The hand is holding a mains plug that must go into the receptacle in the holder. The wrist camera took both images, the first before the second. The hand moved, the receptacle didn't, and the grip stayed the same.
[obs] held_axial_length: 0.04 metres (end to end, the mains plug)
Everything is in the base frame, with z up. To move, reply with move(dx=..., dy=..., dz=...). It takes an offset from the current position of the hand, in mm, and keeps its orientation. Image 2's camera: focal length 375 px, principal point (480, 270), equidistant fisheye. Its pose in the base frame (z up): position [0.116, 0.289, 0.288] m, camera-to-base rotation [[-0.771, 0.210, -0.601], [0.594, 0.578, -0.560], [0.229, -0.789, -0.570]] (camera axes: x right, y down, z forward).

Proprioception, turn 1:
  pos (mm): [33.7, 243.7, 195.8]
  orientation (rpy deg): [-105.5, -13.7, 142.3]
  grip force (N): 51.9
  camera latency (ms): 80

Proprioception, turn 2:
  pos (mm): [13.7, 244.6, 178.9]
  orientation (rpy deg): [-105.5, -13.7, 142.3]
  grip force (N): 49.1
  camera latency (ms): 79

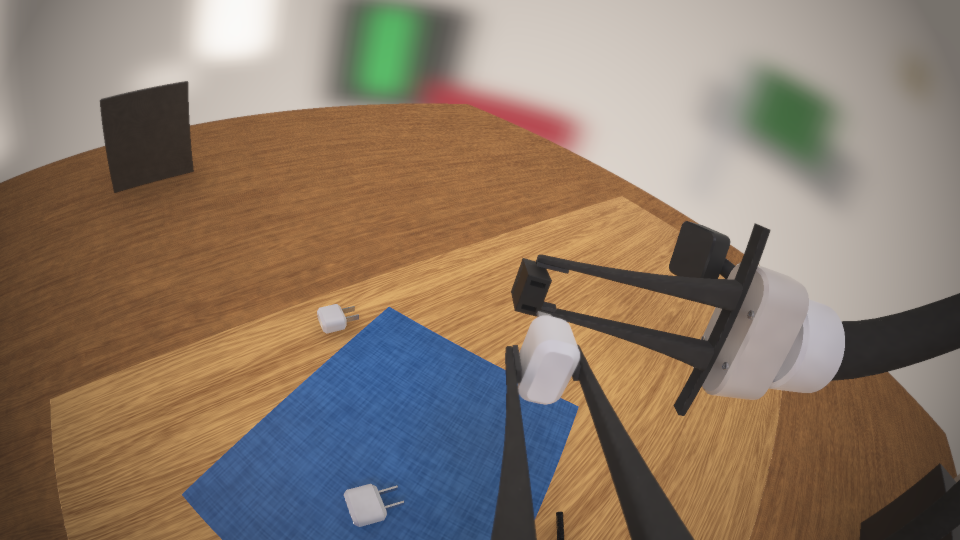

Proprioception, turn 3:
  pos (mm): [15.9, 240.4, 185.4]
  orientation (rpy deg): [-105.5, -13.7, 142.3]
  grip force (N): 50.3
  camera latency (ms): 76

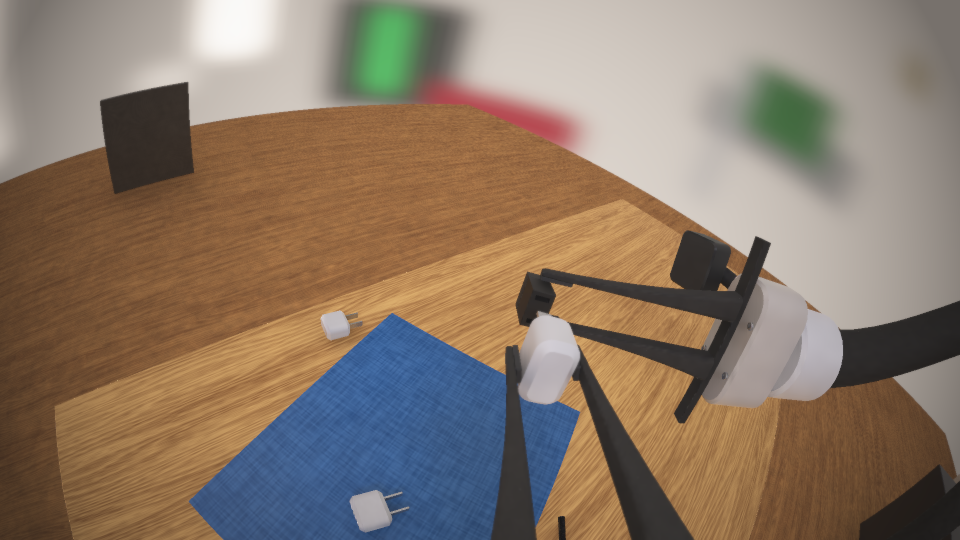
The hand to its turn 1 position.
move(dx=17.8, dy=3.3, dz=10.4)
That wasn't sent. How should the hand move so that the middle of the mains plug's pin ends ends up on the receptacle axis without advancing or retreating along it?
move(dx=-1.3, dy=0.9, dz=0.6)
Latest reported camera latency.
76 ms
